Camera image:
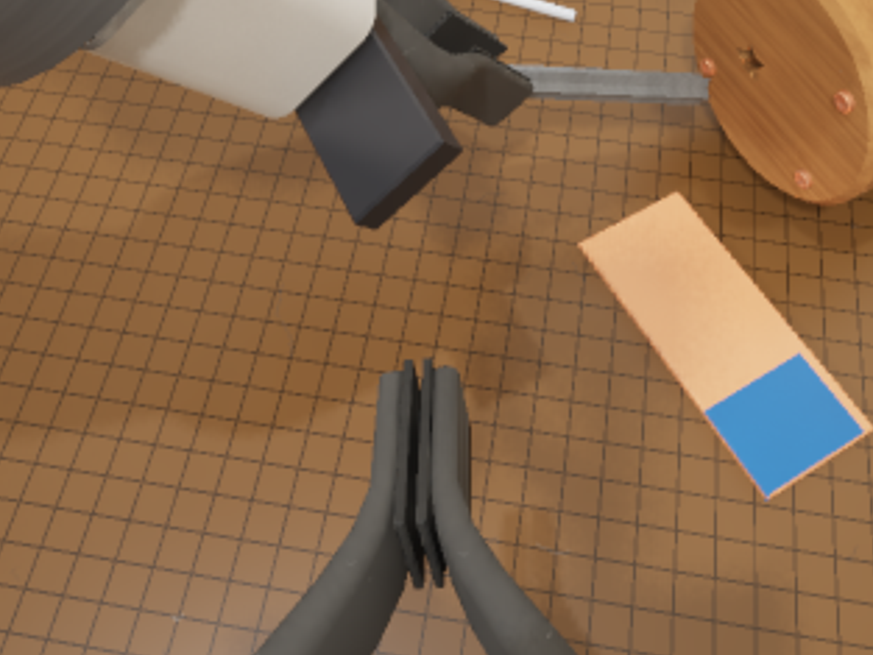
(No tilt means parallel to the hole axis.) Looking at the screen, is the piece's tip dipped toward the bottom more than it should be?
Yes
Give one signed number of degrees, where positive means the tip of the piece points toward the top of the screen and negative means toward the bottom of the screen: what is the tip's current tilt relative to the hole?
-23
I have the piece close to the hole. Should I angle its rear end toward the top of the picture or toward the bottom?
Bottom
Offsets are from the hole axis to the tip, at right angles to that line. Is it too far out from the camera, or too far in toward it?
Too far out from the camera, 3.0 mm.
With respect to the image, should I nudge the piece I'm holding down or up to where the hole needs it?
up
